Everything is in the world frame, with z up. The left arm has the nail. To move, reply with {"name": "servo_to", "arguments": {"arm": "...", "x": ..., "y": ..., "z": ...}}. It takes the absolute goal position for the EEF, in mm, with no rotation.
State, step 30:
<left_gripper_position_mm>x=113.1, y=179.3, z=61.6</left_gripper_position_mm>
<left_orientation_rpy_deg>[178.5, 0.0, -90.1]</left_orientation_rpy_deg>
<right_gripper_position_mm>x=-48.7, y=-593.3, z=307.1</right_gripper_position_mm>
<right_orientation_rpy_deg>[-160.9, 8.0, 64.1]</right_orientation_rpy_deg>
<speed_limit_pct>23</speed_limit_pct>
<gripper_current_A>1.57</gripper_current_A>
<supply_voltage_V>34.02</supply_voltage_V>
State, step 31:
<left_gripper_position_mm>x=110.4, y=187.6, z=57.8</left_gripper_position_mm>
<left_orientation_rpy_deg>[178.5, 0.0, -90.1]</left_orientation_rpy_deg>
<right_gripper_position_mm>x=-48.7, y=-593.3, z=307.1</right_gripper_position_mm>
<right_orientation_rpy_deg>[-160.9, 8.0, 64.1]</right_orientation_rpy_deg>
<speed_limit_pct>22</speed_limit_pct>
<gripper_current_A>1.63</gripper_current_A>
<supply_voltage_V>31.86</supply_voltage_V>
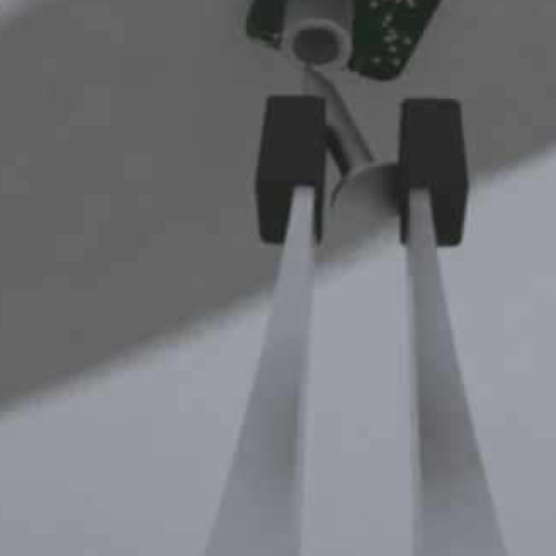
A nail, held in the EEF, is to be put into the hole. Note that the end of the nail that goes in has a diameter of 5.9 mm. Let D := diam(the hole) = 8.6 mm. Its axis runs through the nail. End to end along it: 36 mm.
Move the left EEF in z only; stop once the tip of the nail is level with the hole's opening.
{"name": "servo_to", "arguments": {"arm": "left", "x": 110.4, "y": 187.6, "z": 54.9}}

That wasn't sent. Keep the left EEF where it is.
{"name": "servo_to", "arguments": {"arm": "left", "x": 110.4, "y": 187.6, "z": 57.8}}

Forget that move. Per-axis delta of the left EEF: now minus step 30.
x=-2.7, y=8.3, z=-3.8

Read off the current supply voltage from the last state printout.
31.86 V
